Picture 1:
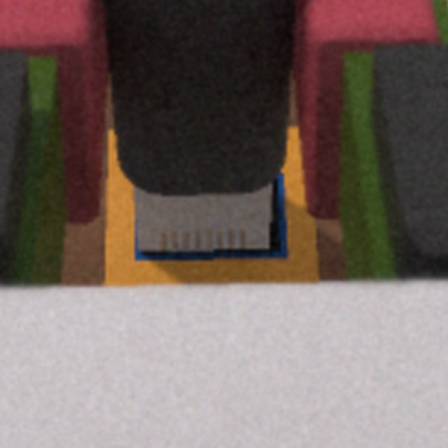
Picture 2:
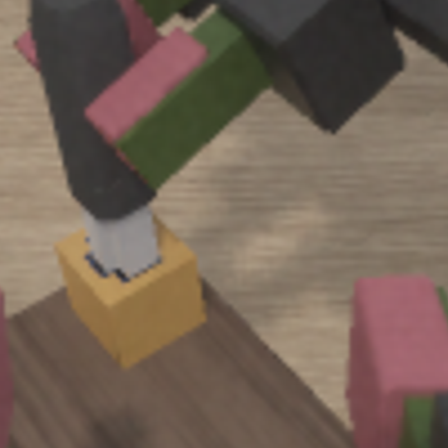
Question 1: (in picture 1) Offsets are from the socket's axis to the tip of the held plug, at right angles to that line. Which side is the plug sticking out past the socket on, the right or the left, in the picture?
left

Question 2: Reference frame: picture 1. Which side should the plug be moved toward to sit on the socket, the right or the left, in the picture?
right
